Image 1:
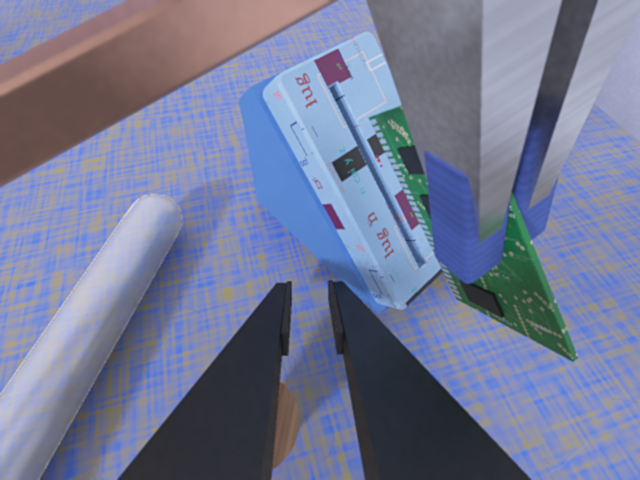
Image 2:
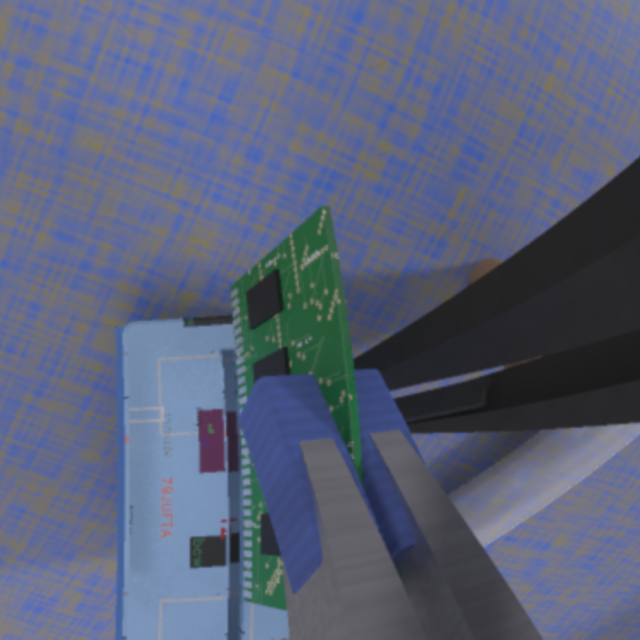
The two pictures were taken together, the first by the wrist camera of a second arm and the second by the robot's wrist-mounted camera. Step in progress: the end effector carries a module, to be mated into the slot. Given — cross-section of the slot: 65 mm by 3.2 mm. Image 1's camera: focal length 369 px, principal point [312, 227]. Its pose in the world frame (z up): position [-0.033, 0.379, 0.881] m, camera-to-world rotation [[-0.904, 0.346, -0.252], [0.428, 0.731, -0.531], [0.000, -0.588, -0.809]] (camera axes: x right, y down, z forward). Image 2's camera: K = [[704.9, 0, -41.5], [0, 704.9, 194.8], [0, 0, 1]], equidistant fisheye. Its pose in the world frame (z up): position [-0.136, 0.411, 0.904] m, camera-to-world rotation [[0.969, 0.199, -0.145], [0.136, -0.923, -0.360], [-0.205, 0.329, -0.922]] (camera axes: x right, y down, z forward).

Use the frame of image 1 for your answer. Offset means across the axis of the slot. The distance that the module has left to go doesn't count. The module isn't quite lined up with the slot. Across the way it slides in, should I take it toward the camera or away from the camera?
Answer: toward
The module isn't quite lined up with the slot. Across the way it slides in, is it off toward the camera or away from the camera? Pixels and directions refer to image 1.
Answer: away
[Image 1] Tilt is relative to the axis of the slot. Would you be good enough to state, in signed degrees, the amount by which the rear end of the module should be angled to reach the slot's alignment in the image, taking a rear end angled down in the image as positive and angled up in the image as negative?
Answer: -7°
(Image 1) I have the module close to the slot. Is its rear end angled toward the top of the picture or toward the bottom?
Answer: Bottom
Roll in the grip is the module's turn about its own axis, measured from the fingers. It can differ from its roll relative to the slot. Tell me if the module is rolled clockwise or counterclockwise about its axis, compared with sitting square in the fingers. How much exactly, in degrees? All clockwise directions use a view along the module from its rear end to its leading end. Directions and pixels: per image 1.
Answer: Clockwise, 1 deg
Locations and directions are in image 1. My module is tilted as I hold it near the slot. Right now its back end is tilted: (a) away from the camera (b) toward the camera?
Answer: b
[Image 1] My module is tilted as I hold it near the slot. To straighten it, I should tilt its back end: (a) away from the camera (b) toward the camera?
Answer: a
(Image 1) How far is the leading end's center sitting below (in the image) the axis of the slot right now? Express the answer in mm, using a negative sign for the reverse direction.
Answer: 10.9
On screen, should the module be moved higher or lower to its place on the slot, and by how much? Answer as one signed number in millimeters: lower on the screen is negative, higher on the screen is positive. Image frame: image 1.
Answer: +10.9 mm
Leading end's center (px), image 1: [417, 213]
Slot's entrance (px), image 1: [381, 181]
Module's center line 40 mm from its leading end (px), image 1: [523, 236]
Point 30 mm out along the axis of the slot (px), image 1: [459, 167]
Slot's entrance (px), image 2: [235, 500]
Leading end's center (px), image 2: [244, 440]
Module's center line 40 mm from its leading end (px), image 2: [351, 408]
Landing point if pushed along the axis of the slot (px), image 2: [237, 444]
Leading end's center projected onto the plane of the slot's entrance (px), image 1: [395, 214]
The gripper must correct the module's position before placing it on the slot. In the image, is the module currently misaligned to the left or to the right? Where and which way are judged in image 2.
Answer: To the right
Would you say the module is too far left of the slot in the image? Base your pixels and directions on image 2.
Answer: No
